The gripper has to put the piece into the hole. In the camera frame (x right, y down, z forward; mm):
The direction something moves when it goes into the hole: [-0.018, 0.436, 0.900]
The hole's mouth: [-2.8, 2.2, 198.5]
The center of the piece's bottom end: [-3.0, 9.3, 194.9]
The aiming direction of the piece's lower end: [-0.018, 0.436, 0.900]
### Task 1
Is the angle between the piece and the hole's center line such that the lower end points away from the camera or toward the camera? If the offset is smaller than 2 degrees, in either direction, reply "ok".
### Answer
ok
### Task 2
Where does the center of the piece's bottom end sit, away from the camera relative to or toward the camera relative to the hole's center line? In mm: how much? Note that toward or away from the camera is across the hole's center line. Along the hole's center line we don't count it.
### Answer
toward, 8.0 mm
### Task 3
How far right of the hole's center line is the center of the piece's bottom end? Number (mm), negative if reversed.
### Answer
-0.3
